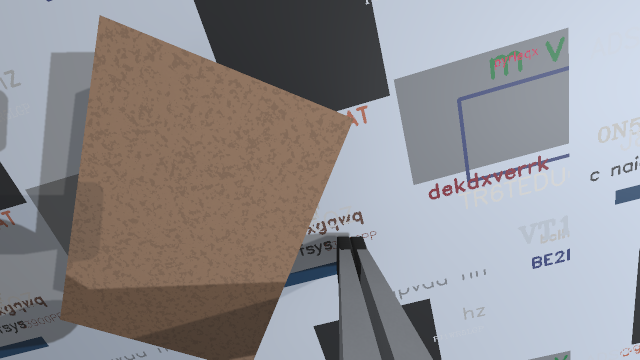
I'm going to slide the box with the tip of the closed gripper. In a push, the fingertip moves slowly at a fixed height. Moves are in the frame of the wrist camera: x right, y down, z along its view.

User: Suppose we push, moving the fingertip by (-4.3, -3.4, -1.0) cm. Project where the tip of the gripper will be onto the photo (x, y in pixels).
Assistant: (262, 187)

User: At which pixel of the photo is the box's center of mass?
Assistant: (214, 207)

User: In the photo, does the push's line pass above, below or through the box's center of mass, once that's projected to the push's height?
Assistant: Above it

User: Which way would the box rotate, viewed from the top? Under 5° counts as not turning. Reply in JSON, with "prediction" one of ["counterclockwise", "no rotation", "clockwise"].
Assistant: {"prediction": "counterclockwise"}

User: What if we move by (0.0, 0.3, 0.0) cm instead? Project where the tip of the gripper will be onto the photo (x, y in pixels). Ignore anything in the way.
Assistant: (349, 258)

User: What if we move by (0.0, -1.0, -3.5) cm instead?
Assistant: (360, 254)
